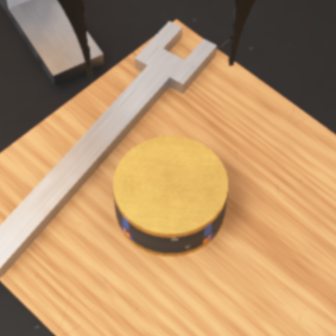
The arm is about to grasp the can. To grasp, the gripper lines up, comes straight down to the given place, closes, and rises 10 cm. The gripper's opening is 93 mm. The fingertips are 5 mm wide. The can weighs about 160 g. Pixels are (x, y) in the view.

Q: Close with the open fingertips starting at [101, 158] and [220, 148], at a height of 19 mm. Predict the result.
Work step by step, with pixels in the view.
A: Way in: clear.
The fingers overlap it by 16 mm from their tips.
They meet a corner or a slope.
That's too steep for friction to hold.
Answer: It slips out as the fingers close.
